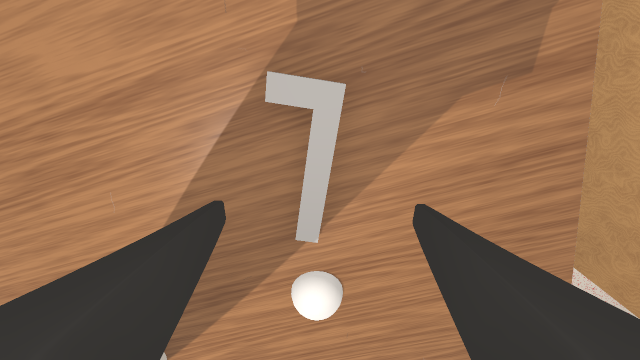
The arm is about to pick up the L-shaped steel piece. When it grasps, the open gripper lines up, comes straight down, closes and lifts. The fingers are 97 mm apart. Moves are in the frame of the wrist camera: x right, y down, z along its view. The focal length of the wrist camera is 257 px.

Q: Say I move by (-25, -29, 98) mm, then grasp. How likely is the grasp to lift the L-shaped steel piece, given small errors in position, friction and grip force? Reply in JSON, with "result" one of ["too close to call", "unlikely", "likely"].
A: {"result": "too close to call"}

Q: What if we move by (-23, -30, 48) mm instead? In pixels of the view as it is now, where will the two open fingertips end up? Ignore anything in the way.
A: (217, 159) and (356, 161)

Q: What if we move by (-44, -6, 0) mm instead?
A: (139, 199) and (328, 202)
